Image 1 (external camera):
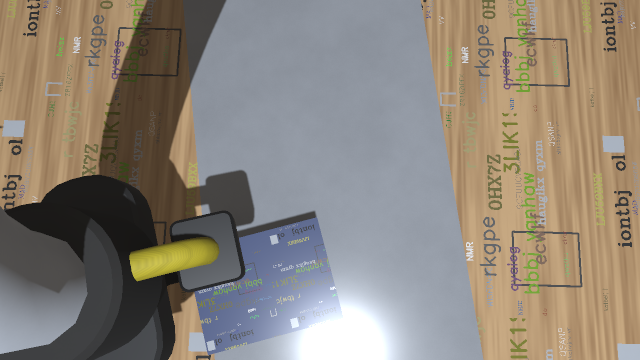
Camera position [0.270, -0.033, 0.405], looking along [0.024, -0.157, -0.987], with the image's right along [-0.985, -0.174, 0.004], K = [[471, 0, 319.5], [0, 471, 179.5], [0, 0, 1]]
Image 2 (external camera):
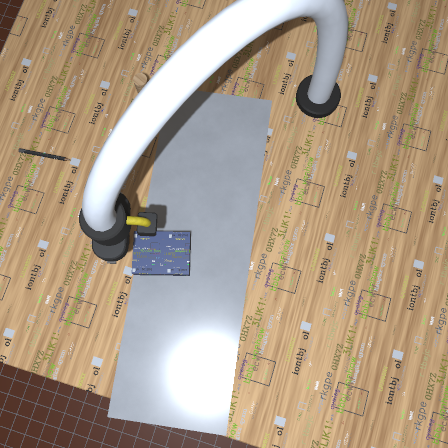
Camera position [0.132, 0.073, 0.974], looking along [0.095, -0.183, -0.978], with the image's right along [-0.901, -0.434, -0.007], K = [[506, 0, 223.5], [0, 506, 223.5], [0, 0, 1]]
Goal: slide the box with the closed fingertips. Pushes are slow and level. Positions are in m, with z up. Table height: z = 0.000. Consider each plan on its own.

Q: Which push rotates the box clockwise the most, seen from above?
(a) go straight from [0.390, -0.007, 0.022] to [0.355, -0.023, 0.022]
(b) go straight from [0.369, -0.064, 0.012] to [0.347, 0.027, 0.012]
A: (a)

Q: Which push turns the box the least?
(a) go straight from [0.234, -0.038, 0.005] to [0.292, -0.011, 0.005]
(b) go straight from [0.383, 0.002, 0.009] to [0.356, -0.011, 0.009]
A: (a)

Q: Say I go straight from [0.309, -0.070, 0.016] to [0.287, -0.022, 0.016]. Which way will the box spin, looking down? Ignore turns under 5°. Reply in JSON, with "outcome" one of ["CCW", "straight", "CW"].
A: {"outcome": "CW"}

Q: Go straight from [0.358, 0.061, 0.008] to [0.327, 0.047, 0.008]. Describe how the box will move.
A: It slides, and turns counterclockwise by about 10° (seen from above).

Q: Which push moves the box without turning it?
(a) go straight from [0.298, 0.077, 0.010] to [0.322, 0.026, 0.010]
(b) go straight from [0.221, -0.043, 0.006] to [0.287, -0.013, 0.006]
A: (b)

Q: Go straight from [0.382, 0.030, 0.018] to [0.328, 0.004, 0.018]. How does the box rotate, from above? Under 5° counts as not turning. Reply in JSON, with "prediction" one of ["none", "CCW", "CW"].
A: {"prediction": "none"}

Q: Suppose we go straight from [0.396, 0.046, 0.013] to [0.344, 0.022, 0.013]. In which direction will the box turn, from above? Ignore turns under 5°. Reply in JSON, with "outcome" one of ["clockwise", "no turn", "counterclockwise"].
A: {"outcome": "no turn"}

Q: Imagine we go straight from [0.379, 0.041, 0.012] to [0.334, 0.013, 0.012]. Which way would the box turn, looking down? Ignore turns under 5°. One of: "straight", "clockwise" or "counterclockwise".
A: straight

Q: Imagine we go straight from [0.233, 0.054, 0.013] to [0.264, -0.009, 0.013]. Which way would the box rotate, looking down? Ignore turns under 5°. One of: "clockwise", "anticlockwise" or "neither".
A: anticlockwise

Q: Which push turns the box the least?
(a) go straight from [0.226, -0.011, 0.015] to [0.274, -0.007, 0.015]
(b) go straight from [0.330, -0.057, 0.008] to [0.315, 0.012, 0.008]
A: (a)

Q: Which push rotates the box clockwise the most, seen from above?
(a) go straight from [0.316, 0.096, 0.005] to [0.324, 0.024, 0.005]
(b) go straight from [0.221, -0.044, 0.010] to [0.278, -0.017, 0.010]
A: (a)
